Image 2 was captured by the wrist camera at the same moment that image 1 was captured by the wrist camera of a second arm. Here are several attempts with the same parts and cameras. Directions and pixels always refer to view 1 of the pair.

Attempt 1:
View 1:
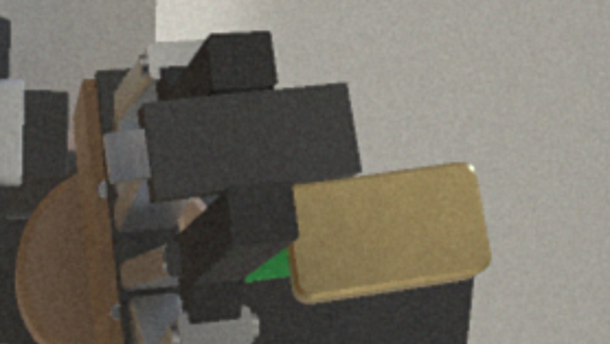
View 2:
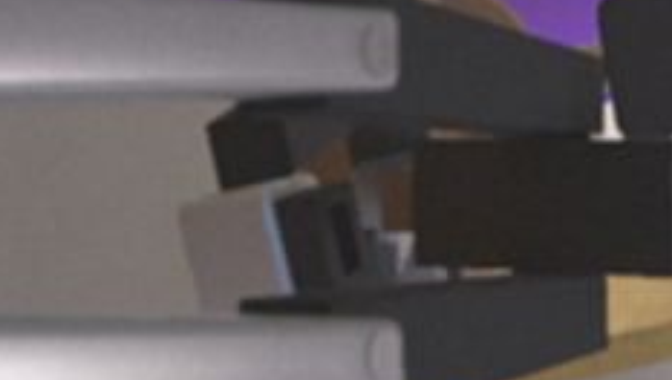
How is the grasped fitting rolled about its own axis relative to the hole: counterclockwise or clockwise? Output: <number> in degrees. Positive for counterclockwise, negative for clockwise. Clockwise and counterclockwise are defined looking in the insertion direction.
-10
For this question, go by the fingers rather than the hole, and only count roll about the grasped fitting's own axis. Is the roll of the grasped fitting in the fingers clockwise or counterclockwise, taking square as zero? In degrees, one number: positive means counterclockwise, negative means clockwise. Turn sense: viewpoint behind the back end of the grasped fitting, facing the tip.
4
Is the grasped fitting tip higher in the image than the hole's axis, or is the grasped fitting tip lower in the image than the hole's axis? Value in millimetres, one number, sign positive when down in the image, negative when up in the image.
3.9
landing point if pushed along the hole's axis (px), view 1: (66, 158)

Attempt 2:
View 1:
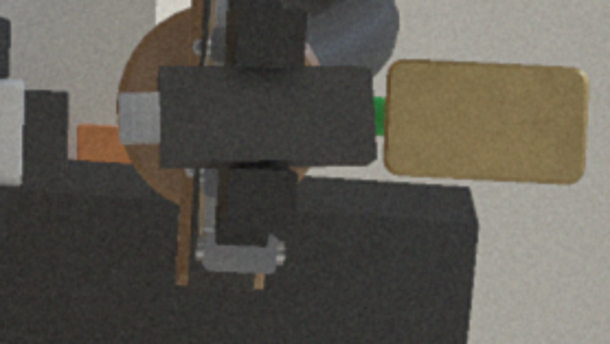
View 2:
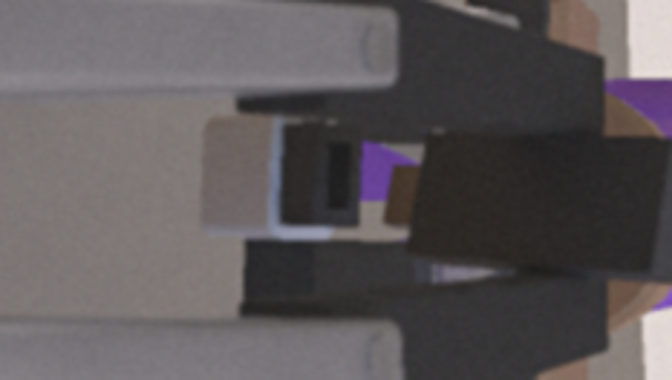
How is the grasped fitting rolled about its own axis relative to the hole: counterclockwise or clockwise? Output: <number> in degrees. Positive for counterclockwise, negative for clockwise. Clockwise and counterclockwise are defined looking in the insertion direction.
-11
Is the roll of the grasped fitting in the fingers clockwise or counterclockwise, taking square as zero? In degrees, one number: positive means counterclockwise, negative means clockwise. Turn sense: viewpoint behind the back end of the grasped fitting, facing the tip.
-14
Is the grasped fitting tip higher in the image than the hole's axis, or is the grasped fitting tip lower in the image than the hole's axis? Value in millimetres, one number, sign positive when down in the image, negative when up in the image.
-2.6
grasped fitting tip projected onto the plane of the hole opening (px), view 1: (67, 117)

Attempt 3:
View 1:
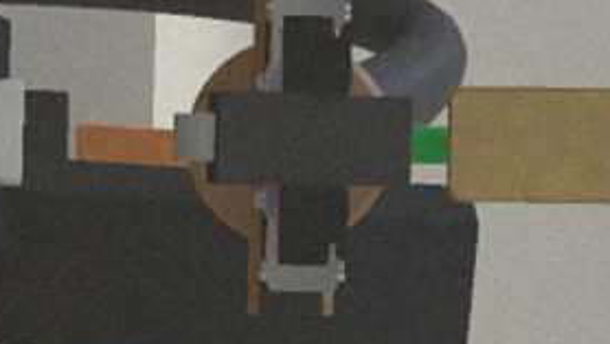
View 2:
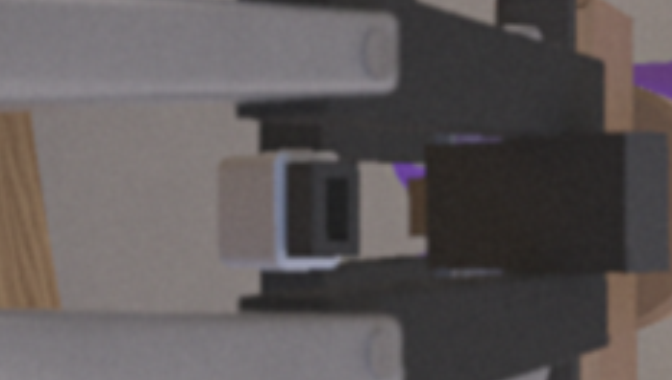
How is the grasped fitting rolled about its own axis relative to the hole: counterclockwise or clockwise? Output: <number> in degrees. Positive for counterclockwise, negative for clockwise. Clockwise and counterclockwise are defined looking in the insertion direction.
0
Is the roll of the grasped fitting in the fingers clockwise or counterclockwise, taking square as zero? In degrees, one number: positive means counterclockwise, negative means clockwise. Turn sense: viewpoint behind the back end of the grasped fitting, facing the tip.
0
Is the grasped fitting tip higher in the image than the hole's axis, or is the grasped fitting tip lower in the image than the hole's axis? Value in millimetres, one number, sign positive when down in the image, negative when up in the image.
0.0
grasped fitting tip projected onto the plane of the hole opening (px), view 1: (65, 133)
